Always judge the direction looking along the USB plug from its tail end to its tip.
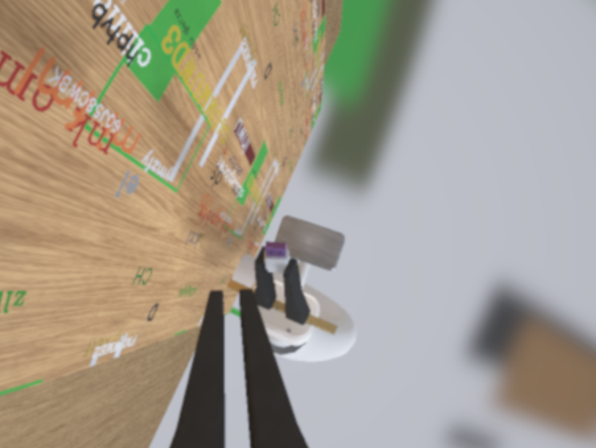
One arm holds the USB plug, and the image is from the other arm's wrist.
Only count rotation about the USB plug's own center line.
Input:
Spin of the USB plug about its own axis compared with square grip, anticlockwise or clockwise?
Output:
clockwise

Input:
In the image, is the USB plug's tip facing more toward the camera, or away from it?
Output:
toward
